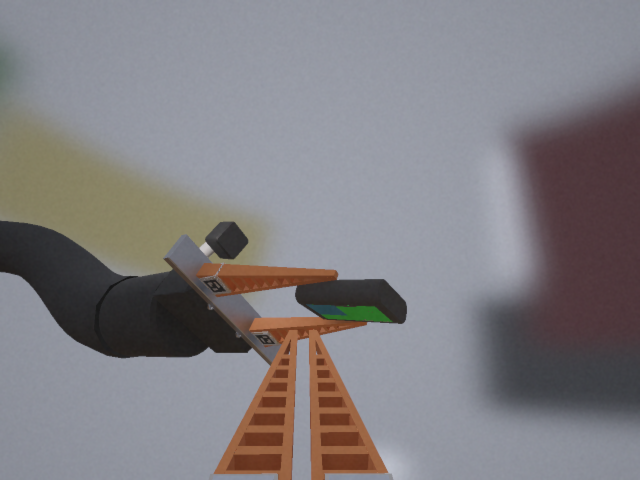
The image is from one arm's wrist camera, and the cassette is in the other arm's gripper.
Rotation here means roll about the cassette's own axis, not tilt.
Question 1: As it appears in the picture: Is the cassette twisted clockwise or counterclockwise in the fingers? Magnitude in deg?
17 degrees counterclockwise

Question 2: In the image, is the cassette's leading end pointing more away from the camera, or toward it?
Toward
